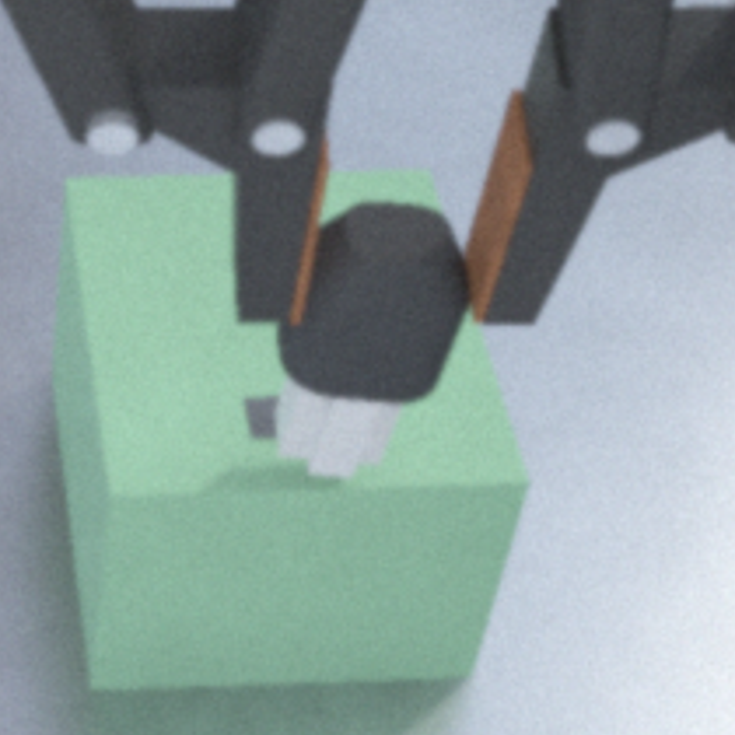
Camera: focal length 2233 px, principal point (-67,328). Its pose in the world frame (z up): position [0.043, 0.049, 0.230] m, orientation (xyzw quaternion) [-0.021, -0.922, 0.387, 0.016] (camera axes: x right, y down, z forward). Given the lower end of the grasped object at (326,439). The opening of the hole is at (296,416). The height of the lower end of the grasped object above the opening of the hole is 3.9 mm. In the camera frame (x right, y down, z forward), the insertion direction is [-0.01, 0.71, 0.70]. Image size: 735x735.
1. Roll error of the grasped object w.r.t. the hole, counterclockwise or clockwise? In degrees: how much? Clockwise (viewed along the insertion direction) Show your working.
Across its leading end, its midline runs from (276,435) to (375,443)
Matched to the hole, that would run from (277,438) to (375,440)
So it's rolled about 5° clockwise
Final answer: clockwise, 5°
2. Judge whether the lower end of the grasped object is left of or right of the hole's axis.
right
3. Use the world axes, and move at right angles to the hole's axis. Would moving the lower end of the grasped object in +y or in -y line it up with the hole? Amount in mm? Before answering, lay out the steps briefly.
Move right ≈ -3.9 mm, along [-0.95, 0.30, 0.00]
Move away from the camera ≈ 6.4 mm, along [-0.30, -0.95, 0.00]
y: -3.9 × 0.3 + 6.4 × -0.95 = -7.2 mm
Final answer: -y, 7.2 mm
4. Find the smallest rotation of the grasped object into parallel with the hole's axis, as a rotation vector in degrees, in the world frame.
[4, 4, 0]
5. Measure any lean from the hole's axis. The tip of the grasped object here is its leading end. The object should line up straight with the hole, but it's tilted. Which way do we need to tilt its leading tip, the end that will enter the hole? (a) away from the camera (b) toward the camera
b
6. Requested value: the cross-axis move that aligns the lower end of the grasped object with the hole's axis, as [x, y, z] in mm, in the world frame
[1.7, -7.3, 0.0]
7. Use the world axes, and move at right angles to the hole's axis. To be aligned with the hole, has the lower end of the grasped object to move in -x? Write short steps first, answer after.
Move right ≈ -3.9 mm, along [-0.95, 0.30, 0.00]
Move away from the camera ≈ 6.4 mm, along [-0.30, -0.95, 0.00]
x: -3.9 × -0.95 + 6.4 × -0.3 = 1.8 mm
Final answer: no
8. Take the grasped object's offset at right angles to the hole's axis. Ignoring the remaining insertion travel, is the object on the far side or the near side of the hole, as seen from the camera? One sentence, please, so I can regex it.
It is on the near side.
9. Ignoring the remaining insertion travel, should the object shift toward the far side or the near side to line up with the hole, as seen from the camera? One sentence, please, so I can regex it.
It should shift toward the far side.
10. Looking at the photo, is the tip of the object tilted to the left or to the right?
To the left.
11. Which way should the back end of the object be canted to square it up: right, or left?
It should be canted left.
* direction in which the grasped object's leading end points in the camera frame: [-0.09, 0.66, 0.75]
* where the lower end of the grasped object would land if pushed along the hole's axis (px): (321,461)
